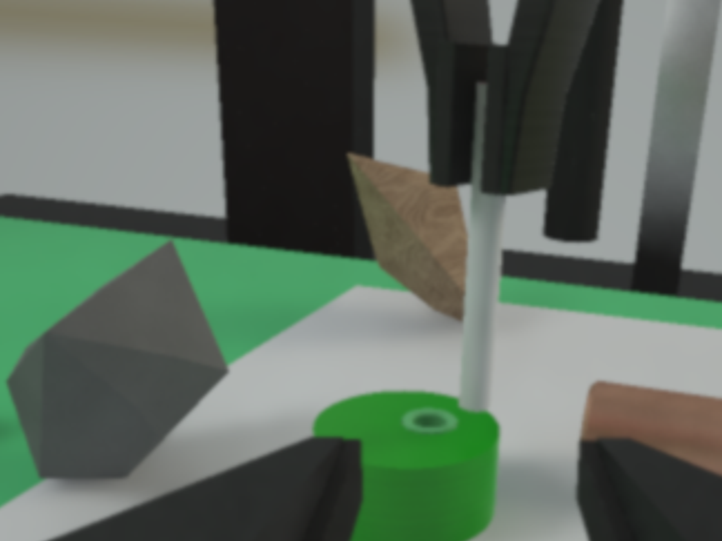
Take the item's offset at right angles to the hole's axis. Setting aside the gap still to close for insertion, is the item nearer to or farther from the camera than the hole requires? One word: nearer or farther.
nearer
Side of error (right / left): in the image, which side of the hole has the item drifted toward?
Right
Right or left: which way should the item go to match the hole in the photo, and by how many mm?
Left, 13 mm
